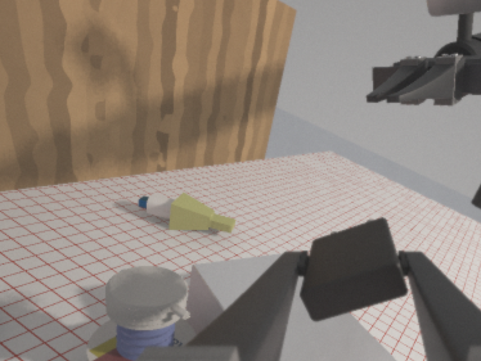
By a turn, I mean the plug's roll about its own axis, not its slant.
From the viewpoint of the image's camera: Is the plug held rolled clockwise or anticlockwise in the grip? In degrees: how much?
19° anticlockwise
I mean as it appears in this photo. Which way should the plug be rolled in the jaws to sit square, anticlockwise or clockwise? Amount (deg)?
19° clockwise
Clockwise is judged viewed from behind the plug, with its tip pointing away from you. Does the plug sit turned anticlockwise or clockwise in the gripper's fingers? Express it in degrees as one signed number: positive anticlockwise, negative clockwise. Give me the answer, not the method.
19
